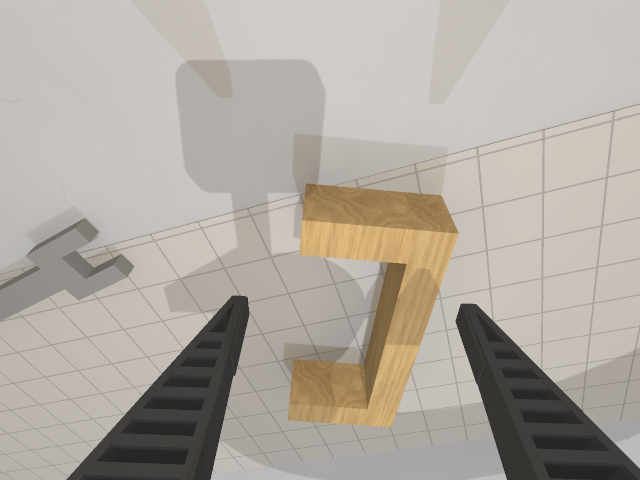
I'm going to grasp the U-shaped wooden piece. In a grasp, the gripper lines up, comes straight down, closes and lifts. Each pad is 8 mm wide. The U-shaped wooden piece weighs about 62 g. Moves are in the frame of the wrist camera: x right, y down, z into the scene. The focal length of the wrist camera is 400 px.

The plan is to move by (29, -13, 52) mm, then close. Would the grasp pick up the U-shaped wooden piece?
Yes

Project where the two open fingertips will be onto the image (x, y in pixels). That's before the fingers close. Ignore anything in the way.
(334, 256) and (481, 261)

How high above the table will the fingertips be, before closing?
13 mm
